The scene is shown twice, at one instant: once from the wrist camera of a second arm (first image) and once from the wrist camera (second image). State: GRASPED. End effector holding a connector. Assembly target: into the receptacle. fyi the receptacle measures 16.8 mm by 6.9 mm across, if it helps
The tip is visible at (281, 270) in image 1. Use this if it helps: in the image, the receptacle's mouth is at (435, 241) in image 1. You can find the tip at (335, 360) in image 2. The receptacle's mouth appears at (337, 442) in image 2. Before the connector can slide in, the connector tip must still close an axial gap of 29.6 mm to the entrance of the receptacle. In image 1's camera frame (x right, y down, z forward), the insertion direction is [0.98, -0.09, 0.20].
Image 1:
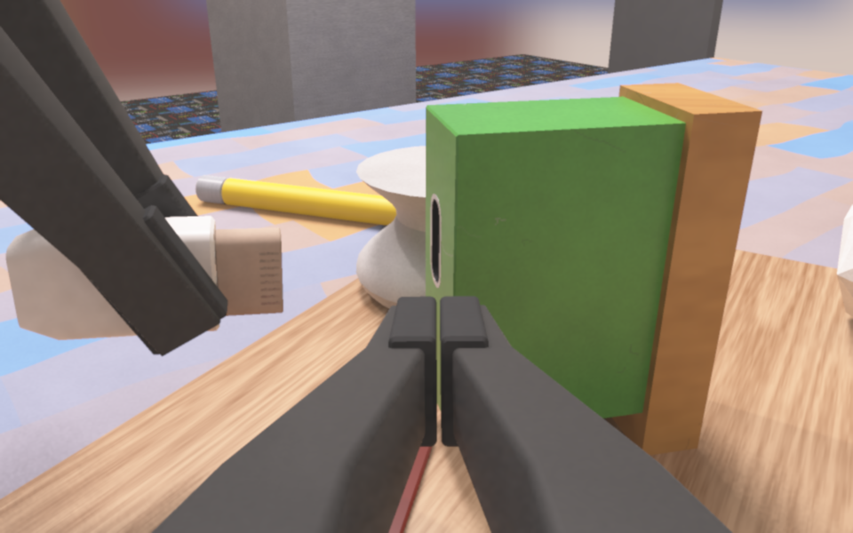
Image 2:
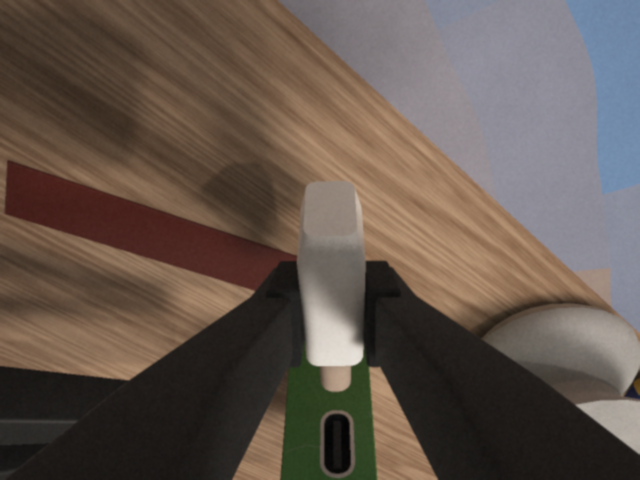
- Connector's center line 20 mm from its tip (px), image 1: (169, 275)
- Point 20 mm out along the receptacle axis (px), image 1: (332, 249)
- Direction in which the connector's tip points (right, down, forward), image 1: [0.97, -0.04, 0.23]
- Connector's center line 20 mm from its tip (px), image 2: (333, 302)
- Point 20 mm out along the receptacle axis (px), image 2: (336, 397)
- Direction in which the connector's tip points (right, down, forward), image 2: [0.03, 0.74, 0.67]
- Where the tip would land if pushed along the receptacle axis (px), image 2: (336, 430)
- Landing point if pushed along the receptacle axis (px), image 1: (435, 257)

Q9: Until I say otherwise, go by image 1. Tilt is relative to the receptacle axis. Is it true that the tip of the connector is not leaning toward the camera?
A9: Yes

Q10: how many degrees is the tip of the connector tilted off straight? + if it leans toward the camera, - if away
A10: -2°

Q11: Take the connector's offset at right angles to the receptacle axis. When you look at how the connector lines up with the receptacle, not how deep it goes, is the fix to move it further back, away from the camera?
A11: No

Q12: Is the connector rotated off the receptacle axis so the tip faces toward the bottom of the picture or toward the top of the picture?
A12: Down

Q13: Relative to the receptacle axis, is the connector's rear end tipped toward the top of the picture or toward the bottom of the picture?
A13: Up
